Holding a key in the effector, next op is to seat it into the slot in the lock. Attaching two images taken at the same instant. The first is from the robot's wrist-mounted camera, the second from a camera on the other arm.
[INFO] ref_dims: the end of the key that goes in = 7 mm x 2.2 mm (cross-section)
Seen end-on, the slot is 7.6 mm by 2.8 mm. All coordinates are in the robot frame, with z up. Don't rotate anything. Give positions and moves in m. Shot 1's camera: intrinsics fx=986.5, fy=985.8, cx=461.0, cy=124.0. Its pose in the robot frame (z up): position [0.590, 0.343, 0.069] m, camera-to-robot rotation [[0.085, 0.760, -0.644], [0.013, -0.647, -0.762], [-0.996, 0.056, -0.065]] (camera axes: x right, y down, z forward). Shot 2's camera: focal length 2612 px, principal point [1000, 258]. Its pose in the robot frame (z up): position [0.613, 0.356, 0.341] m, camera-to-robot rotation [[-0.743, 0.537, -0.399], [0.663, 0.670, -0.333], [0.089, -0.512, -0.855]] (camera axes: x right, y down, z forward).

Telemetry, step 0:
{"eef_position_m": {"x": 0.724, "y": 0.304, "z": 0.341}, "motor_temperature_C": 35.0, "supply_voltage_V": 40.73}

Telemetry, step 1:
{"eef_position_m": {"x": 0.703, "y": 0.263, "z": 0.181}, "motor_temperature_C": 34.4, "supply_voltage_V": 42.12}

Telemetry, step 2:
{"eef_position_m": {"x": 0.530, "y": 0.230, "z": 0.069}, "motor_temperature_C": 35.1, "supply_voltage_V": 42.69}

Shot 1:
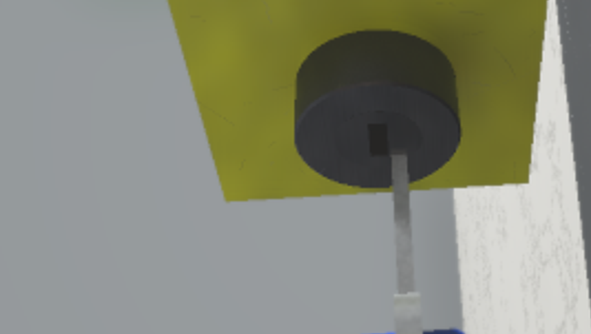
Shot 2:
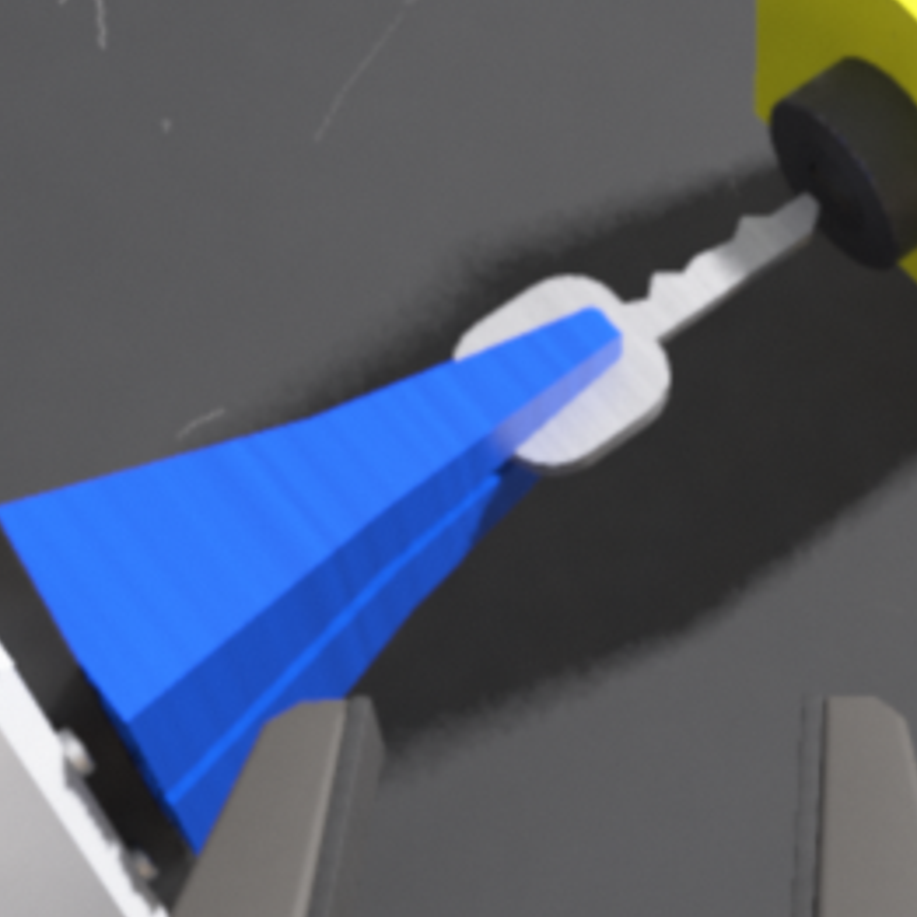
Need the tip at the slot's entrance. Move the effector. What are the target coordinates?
{"x": 0.528, "y": 0.231, "z": 0.072}
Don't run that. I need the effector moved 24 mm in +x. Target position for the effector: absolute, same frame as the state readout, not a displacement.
{"x": 0.554, "y": 0.230, "z": 0.069}
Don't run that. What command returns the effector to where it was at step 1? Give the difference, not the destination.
{"x": 0.173, "y": 0.033, "z": 0.112}
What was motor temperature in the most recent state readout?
35.1 C
